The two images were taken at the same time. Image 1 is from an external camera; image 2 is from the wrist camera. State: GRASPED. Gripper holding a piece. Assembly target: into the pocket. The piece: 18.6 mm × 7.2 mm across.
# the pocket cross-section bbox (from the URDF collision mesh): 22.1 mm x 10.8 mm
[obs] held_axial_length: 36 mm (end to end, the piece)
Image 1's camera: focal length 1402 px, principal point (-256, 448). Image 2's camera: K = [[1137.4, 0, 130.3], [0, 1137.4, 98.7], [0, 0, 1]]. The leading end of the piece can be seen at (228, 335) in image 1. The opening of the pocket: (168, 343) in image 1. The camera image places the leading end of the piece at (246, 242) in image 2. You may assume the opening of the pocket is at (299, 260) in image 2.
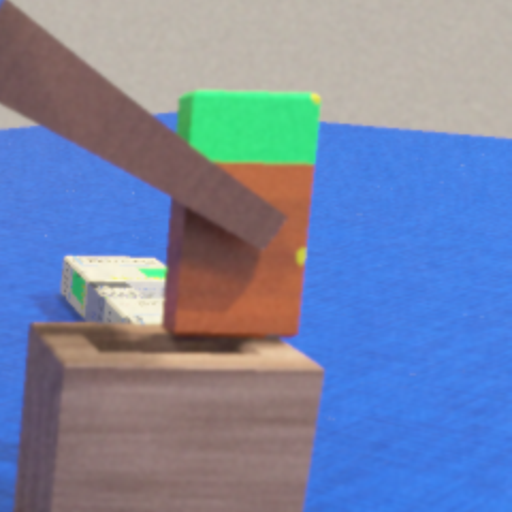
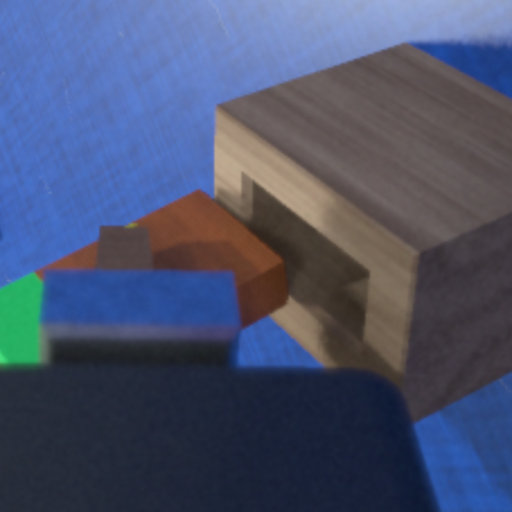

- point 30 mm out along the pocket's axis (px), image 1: (192, 140)
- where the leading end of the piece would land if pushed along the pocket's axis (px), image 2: (250, 240)
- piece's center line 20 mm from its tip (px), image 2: (114, 312)
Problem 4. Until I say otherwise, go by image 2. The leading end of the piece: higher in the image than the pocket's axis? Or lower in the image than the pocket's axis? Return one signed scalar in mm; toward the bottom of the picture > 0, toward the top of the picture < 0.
-5
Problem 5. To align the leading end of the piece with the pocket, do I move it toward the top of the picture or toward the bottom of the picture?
down
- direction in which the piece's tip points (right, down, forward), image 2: [0.85, -0.39, 0.36]
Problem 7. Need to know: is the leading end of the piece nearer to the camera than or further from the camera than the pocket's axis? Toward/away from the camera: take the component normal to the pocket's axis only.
further
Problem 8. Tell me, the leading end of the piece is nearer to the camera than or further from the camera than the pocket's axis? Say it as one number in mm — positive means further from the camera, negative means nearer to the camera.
9
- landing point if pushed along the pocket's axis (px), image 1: (227, 339)
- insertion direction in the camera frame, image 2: [0.86, -0.27, 0.44]
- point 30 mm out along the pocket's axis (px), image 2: (82, 352)
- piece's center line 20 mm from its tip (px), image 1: (239, 202)
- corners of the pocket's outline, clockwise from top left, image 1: (87, 333), (230, 335), (254, 353), (104, 351)
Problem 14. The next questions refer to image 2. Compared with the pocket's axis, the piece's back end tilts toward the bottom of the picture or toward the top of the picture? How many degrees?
5.6° down
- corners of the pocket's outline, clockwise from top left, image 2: (246, 181), (363, 273), (356, 347), (244, 250)
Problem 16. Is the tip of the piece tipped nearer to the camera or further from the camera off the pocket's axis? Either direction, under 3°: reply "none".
nearer
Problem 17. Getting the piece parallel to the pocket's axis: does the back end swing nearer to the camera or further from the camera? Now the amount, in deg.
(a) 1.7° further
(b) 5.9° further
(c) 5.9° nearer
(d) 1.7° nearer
c
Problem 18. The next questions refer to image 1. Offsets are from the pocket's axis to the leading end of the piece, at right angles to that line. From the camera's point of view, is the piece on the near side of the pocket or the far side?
The far side.
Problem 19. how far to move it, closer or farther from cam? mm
closer, 6 mm
